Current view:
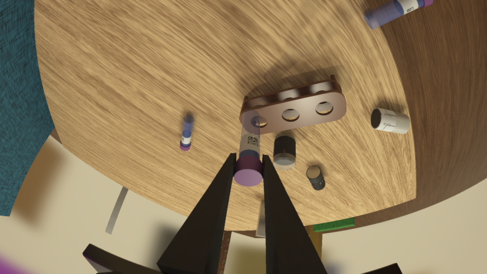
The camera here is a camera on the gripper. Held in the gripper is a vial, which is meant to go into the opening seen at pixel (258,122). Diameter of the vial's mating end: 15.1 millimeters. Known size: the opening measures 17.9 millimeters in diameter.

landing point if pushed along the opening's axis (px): (253, 108)
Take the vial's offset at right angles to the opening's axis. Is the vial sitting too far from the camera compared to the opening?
No
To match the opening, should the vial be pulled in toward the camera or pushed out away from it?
Pushed out
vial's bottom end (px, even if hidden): (251, 116)
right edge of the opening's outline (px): (267, 123)
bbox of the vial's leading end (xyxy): [244, 110, 258, 122]
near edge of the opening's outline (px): (260, 116)
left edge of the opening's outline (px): (250, 120)
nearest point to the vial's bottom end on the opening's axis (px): (257, 130)
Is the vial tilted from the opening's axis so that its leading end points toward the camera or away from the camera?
away
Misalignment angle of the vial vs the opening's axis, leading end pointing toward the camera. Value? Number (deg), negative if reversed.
-12
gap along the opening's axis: 11 mm
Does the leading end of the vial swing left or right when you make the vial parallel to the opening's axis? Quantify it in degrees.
5° right
